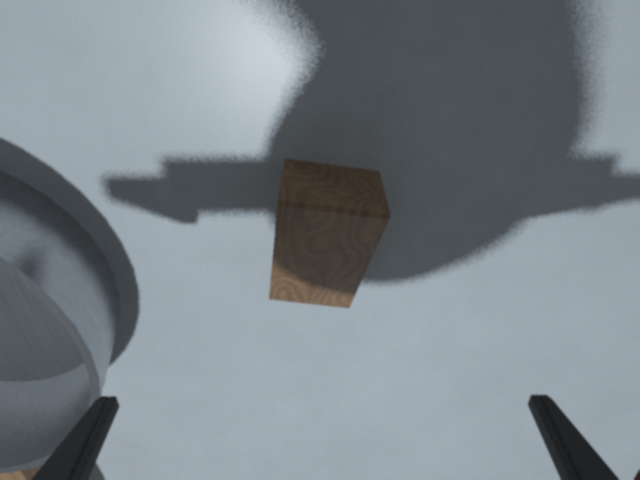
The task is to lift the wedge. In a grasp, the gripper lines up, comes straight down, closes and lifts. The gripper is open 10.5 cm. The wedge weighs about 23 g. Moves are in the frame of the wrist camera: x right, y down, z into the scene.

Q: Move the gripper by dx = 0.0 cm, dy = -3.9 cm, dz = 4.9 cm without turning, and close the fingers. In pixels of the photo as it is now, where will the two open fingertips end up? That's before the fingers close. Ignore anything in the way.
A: (176, 244) and (468, 243)

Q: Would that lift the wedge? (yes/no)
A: yes
